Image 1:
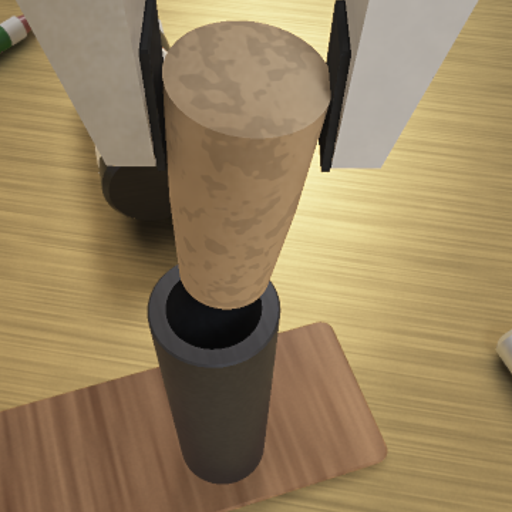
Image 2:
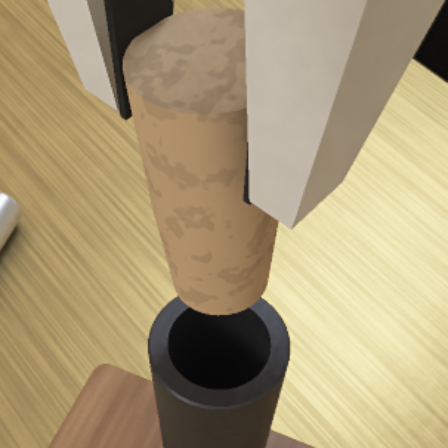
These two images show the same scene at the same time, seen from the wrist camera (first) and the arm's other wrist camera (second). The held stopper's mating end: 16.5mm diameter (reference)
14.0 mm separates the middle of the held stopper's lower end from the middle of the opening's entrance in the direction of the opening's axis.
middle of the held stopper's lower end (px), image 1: [224, 270]
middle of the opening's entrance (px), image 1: [213, 307]
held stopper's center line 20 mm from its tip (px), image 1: [236, 174]
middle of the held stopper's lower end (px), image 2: [220, 276]
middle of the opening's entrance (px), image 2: [219, 342]
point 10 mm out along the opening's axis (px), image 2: [220, 309]
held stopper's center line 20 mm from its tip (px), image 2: [215, 167]
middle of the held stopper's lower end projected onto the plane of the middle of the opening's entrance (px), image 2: [218, 326]
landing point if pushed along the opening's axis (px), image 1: [226, 318]
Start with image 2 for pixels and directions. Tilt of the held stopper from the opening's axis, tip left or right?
right
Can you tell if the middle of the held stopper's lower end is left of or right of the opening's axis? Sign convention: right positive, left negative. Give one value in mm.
0
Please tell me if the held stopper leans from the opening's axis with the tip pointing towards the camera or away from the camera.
towards
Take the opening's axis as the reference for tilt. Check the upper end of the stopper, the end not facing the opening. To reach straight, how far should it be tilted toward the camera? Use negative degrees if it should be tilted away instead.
3.8°
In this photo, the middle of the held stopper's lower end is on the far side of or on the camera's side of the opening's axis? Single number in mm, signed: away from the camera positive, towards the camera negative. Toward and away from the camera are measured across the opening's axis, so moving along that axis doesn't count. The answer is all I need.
3
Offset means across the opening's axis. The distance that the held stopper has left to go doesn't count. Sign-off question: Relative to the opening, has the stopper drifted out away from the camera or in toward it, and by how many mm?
Out away from the camera, 3 mm
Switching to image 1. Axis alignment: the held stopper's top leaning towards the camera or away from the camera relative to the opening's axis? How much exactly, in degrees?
1.0° towards
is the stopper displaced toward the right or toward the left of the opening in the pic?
toward the right
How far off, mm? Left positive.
-2 mm
